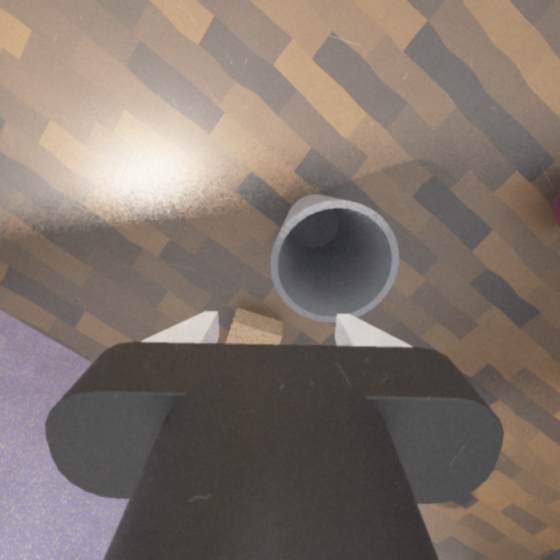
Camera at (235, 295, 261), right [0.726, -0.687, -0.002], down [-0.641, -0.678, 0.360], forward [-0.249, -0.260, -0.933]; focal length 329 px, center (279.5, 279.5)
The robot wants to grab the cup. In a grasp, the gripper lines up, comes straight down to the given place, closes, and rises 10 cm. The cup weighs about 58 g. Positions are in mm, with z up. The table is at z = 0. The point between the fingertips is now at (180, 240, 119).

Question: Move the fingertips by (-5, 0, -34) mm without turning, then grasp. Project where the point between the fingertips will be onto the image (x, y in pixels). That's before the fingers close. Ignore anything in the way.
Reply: (272, 301)

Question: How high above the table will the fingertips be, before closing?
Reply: 85 mm

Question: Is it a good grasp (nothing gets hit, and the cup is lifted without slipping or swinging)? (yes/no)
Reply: no

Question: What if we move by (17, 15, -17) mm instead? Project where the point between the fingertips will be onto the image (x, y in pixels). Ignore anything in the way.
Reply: (281, 268)

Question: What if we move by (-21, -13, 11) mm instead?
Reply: (263, 378)

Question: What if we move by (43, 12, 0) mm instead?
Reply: (328, 247)

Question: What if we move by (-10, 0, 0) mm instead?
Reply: (262, 336)
